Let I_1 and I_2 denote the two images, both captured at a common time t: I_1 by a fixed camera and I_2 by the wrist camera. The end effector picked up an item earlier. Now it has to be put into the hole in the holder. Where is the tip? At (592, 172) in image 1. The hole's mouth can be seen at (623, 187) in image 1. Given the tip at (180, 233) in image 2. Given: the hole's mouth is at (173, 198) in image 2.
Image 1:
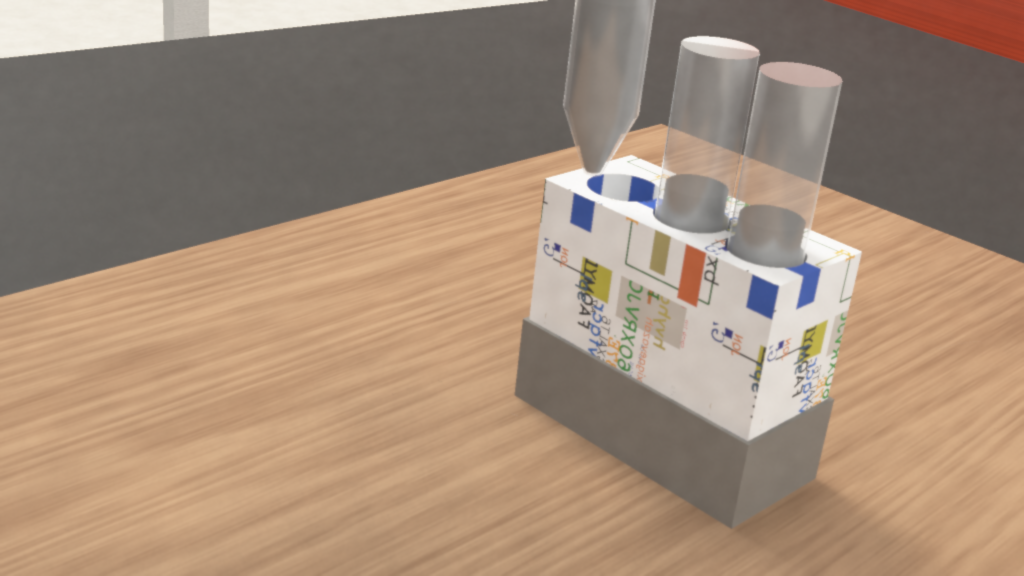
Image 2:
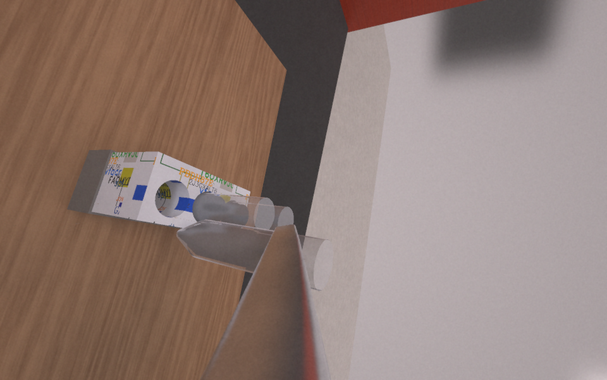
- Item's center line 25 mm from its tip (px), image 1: (601, 105)
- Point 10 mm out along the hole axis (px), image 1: (627, 162)
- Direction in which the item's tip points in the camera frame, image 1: [-0.10, 0.89, 0.45]
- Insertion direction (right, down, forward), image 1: [-0.09, 0.89, 0.44]
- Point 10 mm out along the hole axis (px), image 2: (182, 199)
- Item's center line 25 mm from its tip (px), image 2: (204, 239)
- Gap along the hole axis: 1.22 cm
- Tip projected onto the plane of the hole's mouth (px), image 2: (169, 231)
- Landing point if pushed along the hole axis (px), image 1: (588, 204)

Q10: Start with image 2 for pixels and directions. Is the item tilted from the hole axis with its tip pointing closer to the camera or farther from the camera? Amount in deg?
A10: 0 degrees

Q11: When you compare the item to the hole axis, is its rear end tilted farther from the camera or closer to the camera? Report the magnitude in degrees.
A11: 0 degrees

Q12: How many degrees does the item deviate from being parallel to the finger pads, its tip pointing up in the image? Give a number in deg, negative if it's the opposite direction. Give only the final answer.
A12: 1

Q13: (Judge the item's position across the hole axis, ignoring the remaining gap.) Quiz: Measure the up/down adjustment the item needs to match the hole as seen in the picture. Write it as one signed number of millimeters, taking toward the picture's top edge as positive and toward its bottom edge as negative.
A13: +24.4 mm

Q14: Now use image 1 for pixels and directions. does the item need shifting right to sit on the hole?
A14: yes

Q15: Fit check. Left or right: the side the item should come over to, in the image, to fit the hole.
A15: Right

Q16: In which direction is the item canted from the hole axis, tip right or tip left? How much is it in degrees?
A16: 0 degrees

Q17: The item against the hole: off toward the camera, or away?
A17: toward the camera

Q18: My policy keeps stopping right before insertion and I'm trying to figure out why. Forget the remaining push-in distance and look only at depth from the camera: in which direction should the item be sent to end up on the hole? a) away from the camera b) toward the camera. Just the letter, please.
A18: a
